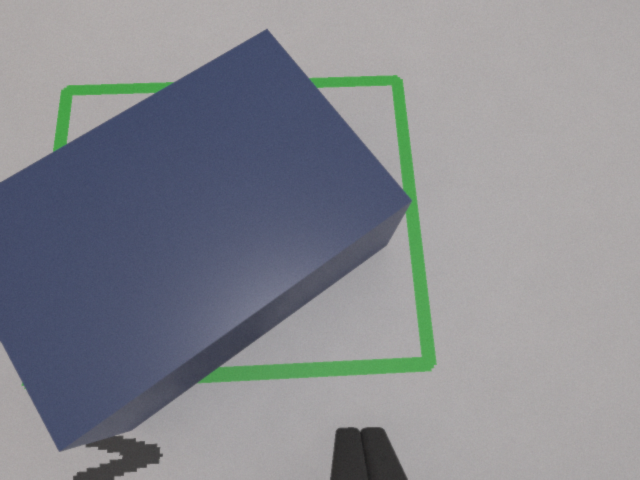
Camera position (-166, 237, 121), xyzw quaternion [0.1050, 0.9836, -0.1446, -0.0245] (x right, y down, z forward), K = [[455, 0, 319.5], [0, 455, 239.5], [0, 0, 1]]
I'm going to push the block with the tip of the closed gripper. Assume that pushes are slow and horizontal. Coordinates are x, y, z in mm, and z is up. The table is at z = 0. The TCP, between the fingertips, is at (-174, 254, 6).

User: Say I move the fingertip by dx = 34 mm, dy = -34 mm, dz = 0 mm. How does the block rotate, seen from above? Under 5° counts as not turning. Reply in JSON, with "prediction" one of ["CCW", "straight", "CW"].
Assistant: {"prediction": "CW"}
